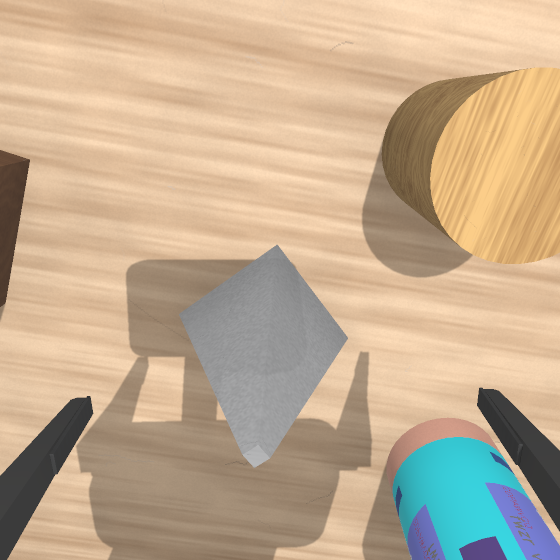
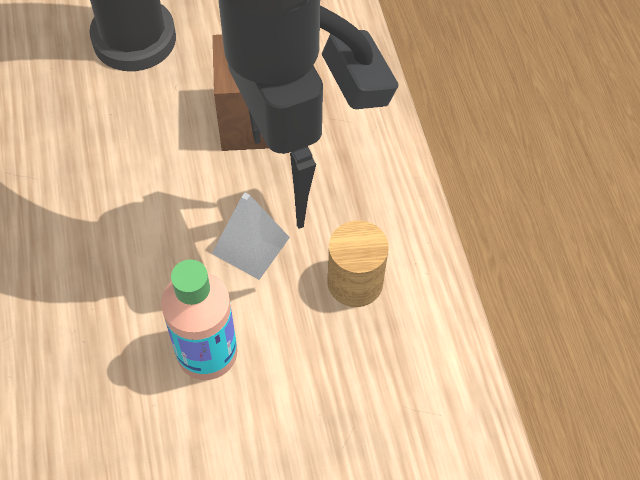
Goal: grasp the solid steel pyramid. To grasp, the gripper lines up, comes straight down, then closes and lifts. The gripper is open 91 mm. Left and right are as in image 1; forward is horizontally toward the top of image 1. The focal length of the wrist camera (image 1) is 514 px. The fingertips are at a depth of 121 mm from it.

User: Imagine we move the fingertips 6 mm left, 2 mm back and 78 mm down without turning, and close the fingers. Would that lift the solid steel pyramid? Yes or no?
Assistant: No

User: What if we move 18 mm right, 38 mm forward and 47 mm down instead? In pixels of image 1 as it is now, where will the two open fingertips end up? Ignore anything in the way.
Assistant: (191, 206) and (496, 199)

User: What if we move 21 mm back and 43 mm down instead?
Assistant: (144, 388) and (421, 383)

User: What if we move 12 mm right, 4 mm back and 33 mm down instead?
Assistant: (170, 355) and (474, 349)
